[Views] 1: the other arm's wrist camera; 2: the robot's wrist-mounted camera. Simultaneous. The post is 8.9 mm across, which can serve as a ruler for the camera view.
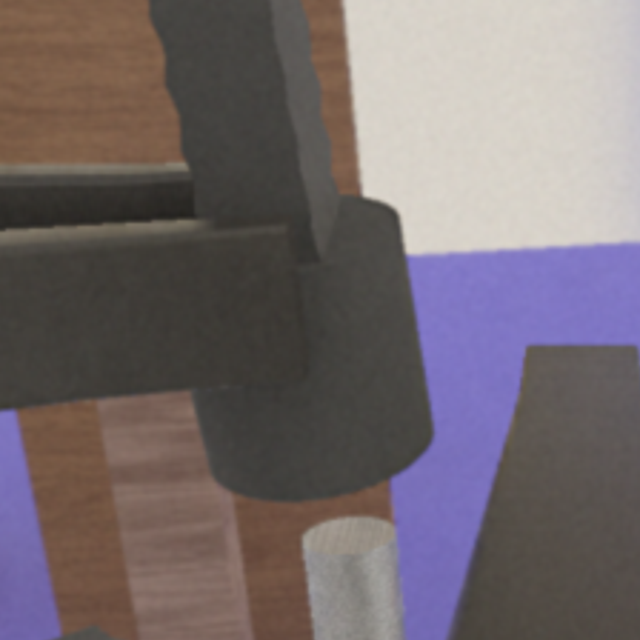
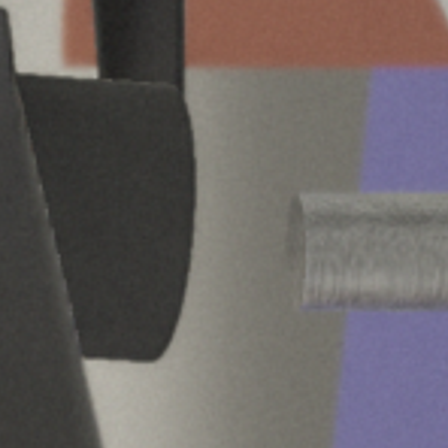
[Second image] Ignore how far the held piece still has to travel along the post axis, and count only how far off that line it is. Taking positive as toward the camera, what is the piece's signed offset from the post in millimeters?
+2.5 mm
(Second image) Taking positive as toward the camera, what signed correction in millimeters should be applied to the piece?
-2.5 mm
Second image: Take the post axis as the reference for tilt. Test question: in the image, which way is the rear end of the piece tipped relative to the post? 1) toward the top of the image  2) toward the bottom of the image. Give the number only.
1
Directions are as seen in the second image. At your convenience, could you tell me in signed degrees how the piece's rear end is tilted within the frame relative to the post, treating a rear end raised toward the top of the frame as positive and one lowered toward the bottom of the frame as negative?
+4.1°
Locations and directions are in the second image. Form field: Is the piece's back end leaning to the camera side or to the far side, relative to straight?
The back end leans 6.6° to the camera side.
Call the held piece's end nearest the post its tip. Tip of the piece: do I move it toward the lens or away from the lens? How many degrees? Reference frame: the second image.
Toward the lens, 6.6°
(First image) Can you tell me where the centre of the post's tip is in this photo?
[349, 535]
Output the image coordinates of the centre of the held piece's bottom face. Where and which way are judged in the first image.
[323, 447]
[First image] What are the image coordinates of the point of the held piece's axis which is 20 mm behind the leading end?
[279, 235]
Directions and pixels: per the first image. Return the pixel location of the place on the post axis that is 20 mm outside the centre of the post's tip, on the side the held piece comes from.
[326, 331]
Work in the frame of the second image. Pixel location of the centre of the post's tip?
[295, 252]
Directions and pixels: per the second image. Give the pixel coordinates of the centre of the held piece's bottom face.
[163, 224]
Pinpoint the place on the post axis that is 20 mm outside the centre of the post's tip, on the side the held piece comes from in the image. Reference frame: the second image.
[26, 252]
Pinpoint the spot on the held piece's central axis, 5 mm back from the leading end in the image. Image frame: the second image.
[96, 219]
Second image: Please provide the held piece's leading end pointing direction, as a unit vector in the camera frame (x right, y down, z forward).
[0.99, 0.07, 0.12]
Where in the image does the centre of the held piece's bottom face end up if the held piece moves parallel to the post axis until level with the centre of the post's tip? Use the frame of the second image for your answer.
[301, 224]
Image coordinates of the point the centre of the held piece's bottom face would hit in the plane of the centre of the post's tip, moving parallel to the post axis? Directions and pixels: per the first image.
[335, 549]
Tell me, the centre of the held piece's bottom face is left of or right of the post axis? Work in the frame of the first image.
left
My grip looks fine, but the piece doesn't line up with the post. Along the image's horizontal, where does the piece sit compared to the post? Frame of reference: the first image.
To the left of it.
